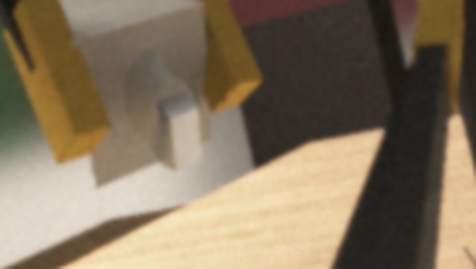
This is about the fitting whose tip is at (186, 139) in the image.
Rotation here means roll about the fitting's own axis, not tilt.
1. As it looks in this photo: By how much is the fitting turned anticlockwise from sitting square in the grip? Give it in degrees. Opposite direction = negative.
7

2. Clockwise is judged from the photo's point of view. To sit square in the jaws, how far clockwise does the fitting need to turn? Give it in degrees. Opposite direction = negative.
7

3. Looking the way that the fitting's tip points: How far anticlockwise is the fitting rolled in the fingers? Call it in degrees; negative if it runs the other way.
-7
